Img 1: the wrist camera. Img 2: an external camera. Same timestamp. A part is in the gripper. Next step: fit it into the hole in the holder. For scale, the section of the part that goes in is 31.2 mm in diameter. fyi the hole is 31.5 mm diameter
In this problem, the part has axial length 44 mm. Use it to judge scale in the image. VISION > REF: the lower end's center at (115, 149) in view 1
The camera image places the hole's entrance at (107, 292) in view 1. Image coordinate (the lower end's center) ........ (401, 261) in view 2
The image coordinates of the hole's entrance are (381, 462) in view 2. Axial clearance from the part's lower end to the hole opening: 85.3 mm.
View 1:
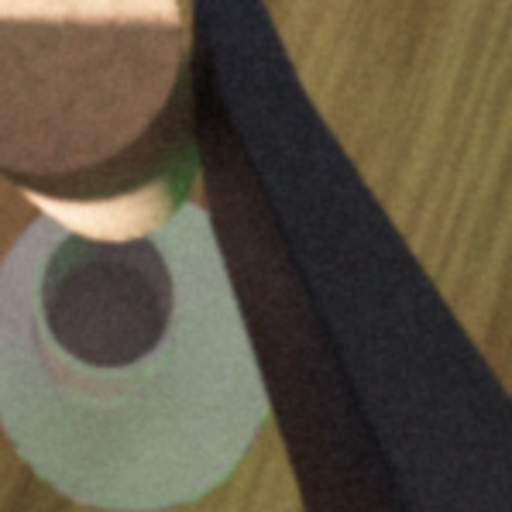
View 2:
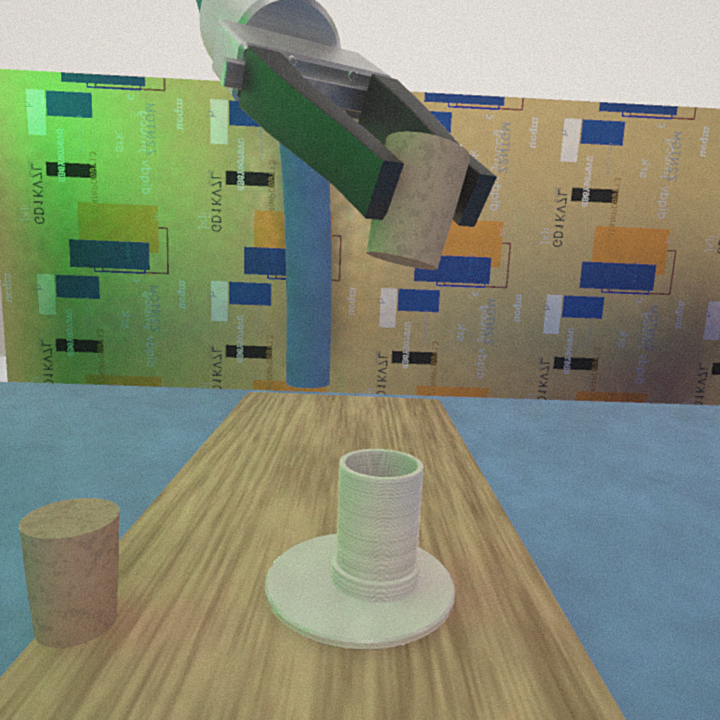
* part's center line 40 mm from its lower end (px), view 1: (60, 54)
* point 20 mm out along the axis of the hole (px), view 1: (108, 275)
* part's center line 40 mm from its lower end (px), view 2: (425, 158)
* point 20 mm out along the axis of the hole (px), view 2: (383, 417)
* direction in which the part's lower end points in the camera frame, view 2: [-0.23, 0.97, 0.08]
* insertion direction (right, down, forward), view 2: [-0.04, 0.98, 0.17]
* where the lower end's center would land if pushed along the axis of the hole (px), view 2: (390, 468)
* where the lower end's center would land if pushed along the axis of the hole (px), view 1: (106, 259)
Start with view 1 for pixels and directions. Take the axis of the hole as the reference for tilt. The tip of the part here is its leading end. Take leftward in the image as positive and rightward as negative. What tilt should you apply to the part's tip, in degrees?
12°
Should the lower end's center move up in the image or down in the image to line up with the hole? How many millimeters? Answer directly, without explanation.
down, 7.2 mm
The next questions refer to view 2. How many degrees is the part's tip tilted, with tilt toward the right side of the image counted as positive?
-10°
